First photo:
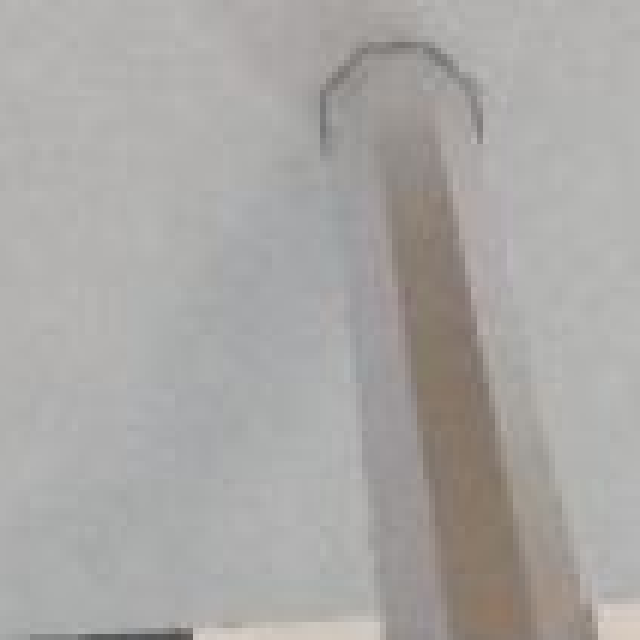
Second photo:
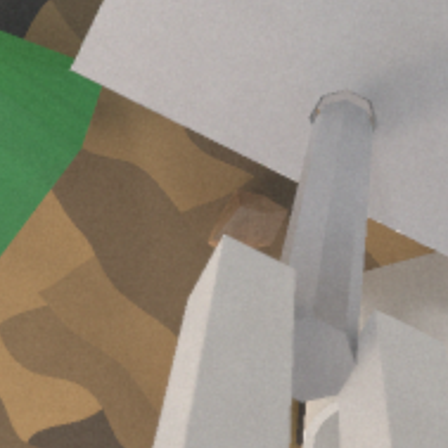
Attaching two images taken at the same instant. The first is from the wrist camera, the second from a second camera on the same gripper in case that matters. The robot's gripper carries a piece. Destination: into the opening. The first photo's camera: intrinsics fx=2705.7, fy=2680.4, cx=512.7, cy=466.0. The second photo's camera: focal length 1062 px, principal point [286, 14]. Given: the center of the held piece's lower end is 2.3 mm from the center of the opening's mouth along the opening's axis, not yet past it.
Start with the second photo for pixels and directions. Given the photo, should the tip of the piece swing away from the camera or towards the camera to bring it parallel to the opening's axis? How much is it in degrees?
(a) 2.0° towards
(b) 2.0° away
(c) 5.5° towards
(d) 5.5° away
c

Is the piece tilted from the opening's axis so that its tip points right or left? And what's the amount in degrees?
2.0° right

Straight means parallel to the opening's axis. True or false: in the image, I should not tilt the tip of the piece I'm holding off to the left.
False

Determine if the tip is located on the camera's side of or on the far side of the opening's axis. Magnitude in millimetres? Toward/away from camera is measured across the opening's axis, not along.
0.7 mm to the far side

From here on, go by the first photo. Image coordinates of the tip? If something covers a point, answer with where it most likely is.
[397, 121]

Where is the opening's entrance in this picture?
[400, 120]

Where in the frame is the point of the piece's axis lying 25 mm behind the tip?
[418, 241]

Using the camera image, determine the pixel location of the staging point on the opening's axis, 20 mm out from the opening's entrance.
[398, 199]

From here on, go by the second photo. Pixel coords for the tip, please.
[342, 128]

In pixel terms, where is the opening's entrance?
[343, 120]

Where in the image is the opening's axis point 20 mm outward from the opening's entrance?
[341, 162]

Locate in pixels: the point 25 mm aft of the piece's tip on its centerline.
[336, 171]

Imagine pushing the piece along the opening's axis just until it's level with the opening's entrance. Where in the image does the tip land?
[343, 123]

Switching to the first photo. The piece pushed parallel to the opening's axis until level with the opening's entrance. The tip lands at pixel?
[398, 113]

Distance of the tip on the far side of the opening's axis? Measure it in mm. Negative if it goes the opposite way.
-0.7

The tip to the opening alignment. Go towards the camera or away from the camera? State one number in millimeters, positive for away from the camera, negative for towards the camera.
0.7
